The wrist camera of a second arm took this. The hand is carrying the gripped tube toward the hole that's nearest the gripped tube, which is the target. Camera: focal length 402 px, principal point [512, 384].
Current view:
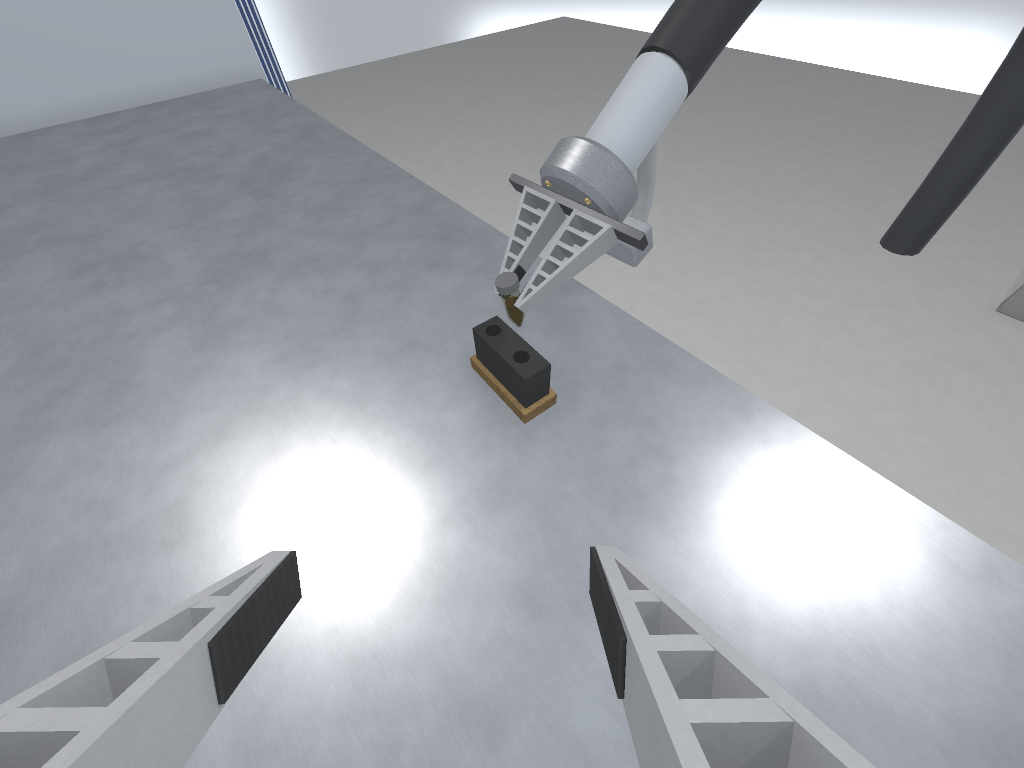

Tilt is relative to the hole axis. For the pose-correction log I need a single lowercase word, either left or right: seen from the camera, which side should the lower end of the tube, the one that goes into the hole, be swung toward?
left

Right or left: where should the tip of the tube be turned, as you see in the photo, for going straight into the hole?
left

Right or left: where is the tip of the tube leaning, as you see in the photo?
right

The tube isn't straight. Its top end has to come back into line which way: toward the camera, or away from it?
away

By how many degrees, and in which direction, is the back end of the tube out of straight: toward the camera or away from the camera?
3°, toward the camera
